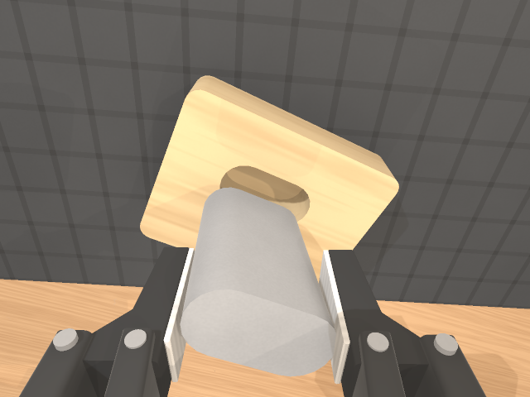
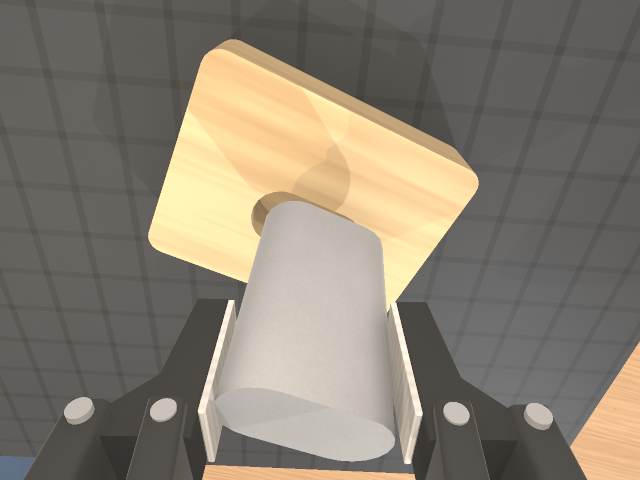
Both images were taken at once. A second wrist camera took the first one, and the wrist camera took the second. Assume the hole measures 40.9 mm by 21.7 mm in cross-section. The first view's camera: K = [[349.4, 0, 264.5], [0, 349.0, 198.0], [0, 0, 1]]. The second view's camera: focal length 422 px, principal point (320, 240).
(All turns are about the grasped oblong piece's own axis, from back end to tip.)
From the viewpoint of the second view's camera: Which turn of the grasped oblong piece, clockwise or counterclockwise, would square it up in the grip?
Counterclockwise
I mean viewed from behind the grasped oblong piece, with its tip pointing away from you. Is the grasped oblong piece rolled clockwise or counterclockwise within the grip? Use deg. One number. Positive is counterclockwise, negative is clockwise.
-24
